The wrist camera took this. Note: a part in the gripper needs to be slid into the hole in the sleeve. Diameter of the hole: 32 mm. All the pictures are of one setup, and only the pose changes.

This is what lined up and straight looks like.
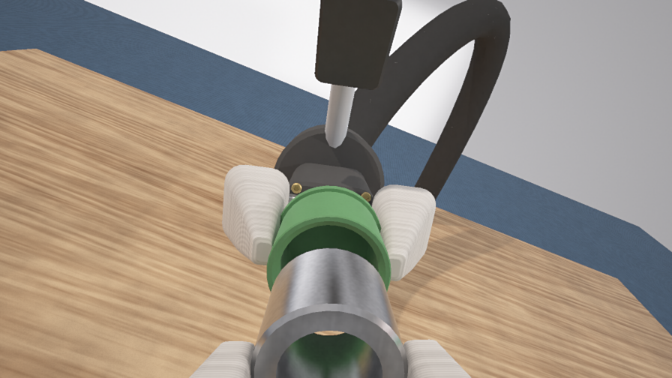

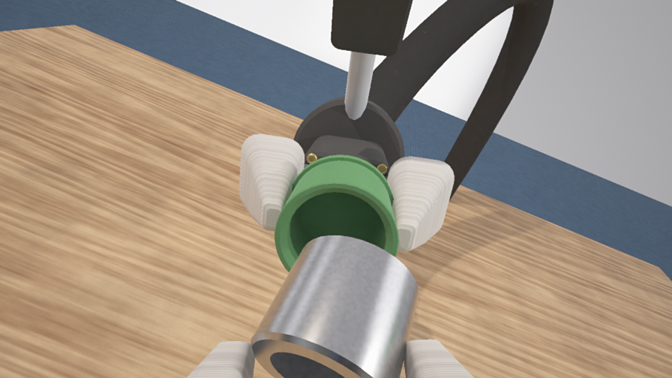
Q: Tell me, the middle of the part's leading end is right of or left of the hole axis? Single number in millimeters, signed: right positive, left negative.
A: +6.6
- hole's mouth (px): (335, 242)
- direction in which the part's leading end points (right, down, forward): [0.37, -0.63, 0.68]

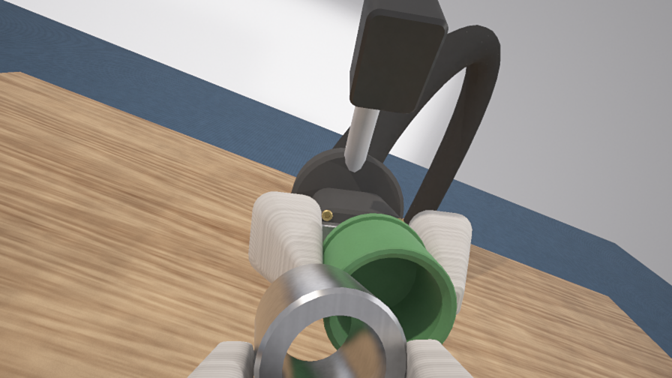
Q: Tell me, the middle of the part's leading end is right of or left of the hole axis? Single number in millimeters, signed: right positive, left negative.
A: -21.6
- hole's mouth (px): (390, 312)
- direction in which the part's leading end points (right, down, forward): [-0.22, 0.01, 0.98]

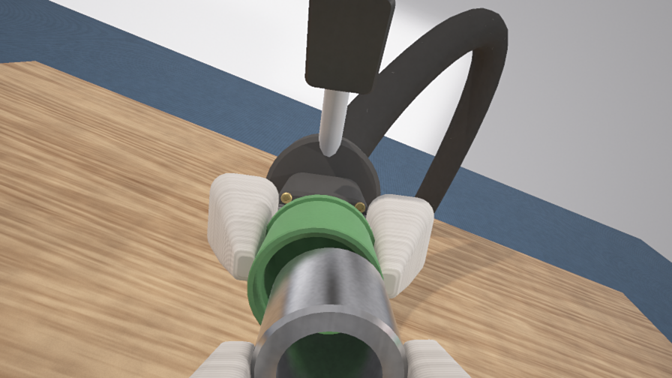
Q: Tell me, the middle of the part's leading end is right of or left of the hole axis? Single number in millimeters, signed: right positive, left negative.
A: +3.8
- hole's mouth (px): (315, 292)
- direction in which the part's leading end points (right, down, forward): [-0.01, -0.27, 0.96]

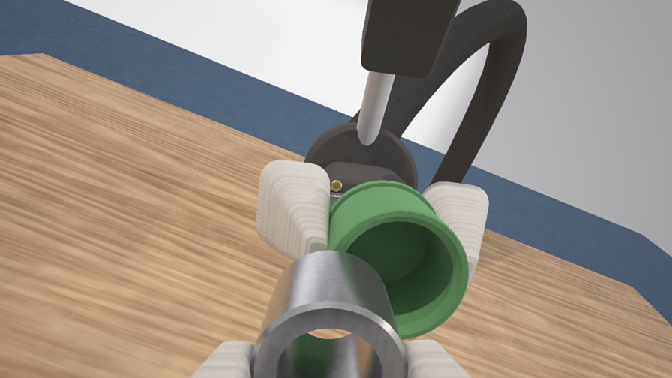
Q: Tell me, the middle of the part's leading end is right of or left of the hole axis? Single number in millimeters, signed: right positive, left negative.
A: -19.6
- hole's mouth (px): (397, 278)
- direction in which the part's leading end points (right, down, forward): [0.00, -0.22, 0.98]

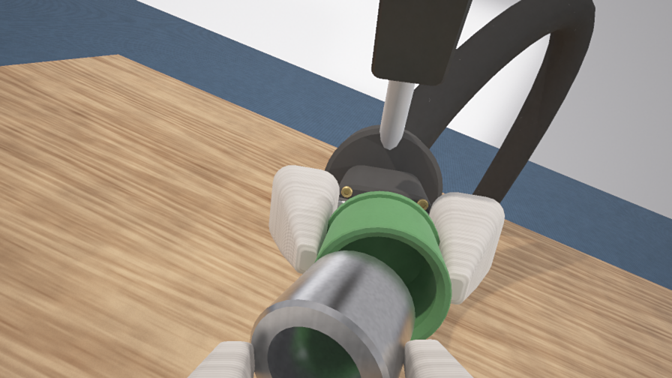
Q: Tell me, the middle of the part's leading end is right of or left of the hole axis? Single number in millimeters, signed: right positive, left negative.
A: -6.0
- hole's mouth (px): (378, 292)
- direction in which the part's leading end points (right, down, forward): [0.39, -0.23, 0.89]
